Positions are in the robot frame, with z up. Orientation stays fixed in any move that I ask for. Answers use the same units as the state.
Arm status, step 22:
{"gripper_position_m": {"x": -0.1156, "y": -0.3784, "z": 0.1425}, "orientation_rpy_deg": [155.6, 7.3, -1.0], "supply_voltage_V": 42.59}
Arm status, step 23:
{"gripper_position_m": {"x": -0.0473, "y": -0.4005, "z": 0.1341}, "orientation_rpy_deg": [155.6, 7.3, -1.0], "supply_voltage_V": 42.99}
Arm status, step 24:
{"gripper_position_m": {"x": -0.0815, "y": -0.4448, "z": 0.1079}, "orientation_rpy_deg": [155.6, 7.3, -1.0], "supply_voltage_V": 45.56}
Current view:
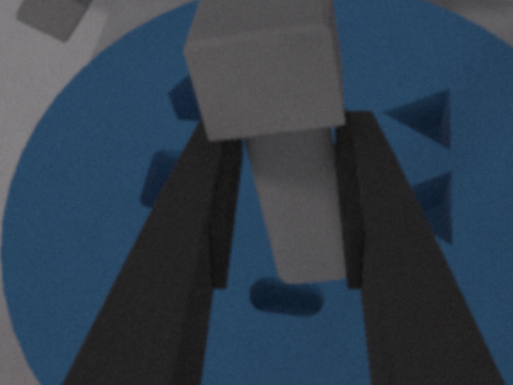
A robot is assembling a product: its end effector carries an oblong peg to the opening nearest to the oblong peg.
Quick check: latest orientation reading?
[155.6, 7.3, -1.0]

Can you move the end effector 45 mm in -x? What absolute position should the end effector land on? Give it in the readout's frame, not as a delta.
{"x": -0.1265, "y": -0.4448, "z": 0.1079}

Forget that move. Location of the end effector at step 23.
{"x": -0.0473, "y": -0.4005, "z": 0.1341}
